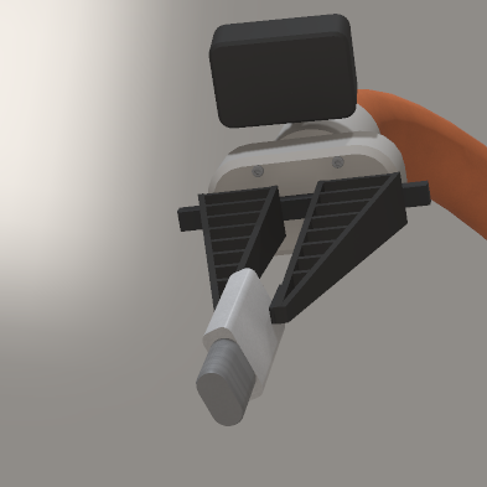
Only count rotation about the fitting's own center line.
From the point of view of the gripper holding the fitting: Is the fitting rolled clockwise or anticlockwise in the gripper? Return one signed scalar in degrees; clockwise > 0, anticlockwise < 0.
20

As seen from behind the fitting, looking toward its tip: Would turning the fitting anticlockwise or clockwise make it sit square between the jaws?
Anticlockwise

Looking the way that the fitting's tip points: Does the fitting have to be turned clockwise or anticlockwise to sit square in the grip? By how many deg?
20° anticlockwise

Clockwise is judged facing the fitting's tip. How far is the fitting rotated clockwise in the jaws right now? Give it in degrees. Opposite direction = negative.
-20
